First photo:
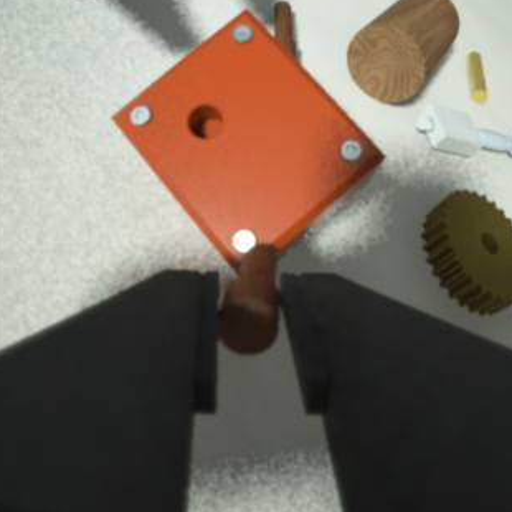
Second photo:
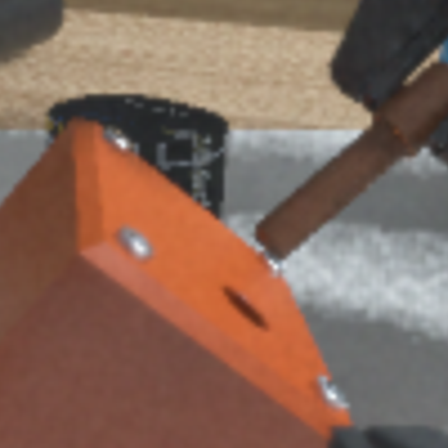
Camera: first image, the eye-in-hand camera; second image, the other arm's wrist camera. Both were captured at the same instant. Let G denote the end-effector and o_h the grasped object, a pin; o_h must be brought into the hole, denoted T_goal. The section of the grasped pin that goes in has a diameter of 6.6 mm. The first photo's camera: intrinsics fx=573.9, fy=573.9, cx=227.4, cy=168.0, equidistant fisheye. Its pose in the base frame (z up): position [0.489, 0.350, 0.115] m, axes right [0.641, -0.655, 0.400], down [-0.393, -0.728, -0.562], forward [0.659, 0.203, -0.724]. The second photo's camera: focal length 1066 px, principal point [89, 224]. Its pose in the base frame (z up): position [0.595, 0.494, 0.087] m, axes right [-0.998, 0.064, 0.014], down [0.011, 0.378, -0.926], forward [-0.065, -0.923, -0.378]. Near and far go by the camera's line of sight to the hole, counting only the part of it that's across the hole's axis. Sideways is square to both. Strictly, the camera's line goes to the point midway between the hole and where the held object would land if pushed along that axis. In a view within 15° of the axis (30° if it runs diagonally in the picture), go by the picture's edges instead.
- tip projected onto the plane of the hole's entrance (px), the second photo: [260, 251]
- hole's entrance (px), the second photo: [246, 306]
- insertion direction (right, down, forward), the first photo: [0.11, 0.21, 0.97]
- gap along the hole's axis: 0.8 mm
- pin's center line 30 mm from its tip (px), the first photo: [250, 311]
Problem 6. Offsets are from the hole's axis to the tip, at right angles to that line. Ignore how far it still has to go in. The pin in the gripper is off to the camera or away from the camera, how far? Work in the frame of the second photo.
Away from the camera, 30.6 mm.
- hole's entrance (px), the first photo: [205, 121]
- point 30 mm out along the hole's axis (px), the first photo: [177, 67]
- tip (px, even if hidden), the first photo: [260, 258]
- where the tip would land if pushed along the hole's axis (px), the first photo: [261, 258]
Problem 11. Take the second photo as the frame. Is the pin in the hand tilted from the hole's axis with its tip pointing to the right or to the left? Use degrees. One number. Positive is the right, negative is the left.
-5
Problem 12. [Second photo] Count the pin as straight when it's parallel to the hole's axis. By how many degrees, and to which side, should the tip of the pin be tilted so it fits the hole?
5° to the right
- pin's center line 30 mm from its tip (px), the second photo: [421, 111]
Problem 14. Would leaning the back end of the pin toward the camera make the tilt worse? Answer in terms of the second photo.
No
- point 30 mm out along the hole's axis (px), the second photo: [434, 114]
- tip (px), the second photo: [263, 247]
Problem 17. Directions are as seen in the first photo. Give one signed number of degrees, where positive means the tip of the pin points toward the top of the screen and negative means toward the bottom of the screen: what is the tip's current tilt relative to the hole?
18
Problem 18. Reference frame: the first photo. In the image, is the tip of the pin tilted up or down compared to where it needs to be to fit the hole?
up
